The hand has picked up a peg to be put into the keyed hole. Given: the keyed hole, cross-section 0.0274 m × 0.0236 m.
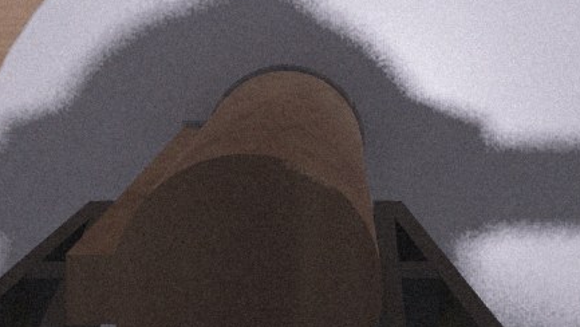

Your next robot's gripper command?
It's lined up and straight, so slide it straight in.

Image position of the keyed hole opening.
(285, 144)

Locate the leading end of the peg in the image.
(284, 147)

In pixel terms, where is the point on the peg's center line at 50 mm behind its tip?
(253, 264)

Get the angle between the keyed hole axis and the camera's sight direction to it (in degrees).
12°

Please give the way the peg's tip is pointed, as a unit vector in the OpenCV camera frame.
[0.00, -0.03, 1.00]

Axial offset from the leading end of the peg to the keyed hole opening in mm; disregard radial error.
Hard to tell when looking along the axis: probably 0 to 12 mm. A look from the side would help.

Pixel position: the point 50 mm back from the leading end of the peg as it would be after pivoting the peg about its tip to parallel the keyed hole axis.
(251, 263)
